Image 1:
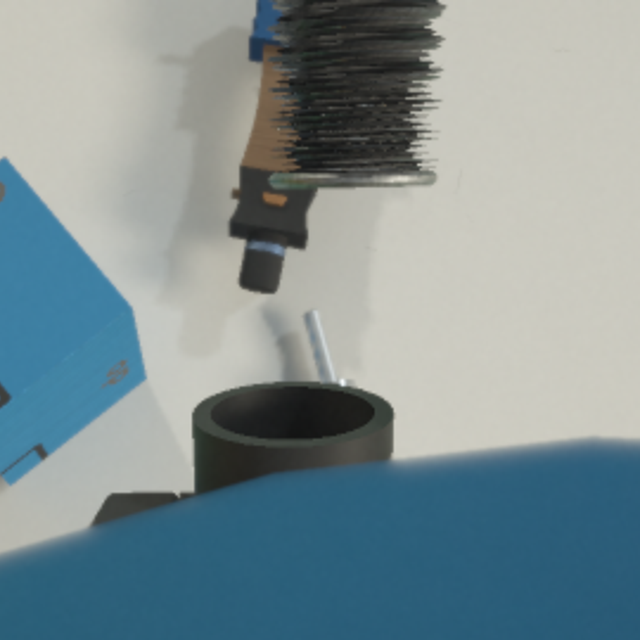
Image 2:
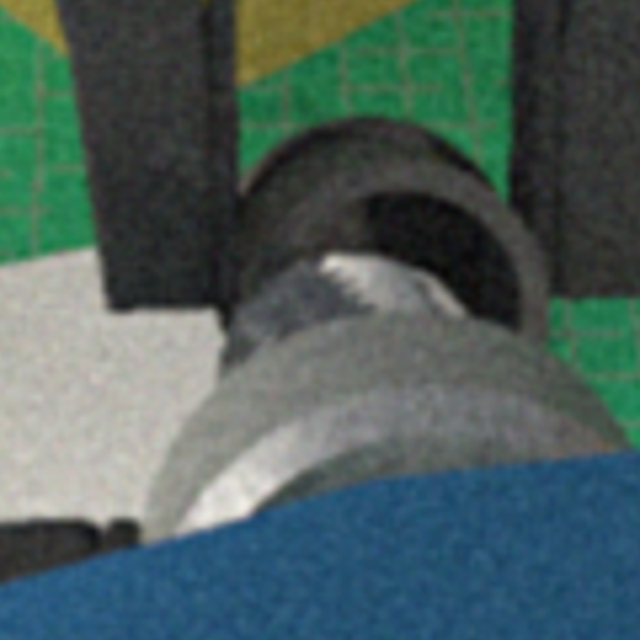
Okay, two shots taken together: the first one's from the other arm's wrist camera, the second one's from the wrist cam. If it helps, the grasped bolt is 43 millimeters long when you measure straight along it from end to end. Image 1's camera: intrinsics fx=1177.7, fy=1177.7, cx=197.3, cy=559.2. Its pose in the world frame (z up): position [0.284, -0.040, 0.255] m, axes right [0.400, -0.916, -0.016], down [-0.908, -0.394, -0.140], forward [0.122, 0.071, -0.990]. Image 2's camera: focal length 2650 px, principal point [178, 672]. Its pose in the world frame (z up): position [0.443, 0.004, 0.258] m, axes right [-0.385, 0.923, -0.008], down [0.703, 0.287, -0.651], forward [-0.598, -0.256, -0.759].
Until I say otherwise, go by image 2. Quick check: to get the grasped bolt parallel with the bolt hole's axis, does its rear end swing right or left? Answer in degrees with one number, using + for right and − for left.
+1
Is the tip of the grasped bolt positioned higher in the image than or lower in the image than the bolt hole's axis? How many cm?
lower, 0.1 cm
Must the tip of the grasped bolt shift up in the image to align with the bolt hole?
yes
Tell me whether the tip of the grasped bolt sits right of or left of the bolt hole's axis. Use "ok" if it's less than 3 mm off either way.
left
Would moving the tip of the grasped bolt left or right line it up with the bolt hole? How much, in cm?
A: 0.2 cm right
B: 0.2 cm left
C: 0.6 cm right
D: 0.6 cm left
C
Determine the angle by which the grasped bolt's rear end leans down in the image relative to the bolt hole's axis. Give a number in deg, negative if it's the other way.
+8
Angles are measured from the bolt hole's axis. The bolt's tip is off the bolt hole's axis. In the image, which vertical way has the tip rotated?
Up
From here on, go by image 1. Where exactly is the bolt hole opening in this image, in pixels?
[292, 411]
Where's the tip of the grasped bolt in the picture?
[352, 186]
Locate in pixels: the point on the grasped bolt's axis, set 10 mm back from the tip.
[355, 69]
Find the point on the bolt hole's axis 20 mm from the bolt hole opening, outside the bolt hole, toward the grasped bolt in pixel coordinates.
[291, 204]
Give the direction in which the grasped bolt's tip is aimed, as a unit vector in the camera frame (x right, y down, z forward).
[0.02, 0.95, 0.31]
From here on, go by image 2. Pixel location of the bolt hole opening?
[400, 314]
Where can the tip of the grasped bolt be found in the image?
[346, 382]
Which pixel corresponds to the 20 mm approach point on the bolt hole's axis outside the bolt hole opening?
[440, 360]
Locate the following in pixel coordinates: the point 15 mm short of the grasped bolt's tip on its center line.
[369, 463]
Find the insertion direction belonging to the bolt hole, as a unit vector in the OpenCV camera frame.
[-0.04, -0.27, 0.96]
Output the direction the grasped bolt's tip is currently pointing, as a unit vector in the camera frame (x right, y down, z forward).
[-0.02, -0.39, 0.92]
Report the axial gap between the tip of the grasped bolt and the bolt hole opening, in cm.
2.1 cm
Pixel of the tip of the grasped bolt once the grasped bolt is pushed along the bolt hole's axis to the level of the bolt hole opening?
[314, 330]
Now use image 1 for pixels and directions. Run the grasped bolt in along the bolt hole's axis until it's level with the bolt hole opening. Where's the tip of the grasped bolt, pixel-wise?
[348, 406]
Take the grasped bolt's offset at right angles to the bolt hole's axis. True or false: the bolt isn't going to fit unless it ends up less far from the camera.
True
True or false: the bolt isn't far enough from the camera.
False
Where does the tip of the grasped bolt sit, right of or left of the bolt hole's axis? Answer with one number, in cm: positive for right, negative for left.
+0.6
